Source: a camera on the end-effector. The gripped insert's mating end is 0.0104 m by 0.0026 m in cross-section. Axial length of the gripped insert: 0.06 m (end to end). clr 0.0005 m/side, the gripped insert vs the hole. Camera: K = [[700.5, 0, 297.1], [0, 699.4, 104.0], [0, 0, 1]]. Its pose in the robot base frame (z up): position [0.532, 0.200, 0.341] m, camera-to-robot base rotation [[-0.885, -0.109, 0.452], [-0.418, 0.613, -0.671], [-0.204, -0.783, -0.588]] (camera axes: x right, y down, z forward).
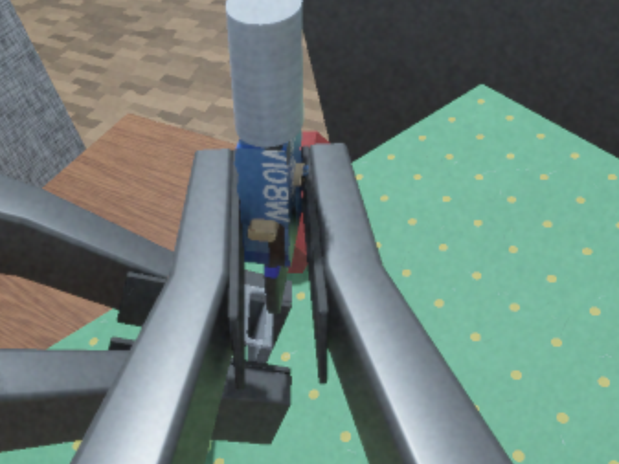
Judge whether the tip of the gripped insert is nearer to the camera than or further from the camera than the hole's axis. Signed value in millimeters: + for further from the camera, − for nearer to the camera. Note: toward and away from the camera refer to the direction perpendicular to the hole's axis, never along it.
-3.3

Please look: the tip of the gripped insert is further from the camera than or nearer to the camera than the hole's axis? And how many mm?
3.3 mm nearer

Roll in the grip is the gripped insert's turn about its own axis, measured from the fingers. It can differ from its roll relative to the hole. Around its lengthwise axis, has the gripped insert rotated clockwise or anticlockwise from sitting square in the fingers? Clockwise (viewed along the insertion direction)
clockwise

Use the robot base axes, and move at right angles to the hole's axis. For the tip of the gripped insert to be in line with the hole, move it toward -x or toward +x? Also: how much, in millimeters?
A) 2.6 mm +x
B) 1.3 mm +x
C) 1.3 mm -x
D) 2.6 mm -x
A

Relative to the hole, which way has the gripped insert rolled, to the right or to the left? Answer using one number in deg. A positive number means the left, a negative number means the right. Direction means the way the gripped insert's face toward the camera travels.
9

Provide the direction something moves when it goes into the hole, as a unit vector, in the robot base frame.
[0.40, 0.23, -0.88]

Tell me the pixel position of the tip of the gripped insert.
[277, 294]

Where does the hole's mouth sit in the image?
[257, 314]

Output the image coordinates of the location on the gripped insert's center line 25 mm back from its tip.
[272, 193]

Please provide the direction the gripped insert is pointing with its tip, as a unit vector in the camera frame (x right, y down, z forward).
[0.02, 0.82, 0.57]

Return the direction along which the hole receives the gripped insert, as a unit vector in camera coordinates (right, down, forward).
[-0.27, 0.79, 0.55]

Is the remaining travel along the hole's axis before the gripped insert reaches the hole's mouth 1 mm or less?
no

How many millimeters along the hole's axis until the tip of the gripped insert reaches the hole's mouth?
11.1 mm

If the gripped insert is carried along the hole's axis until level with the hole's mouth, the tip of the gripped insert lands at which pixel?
[262, 331]

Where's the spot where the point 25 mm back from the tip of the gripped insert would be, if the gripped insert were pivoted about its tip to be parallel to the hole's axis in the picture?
[316, 198]

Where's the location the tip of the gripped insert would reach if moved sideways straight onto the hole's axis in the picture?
[272, 278]
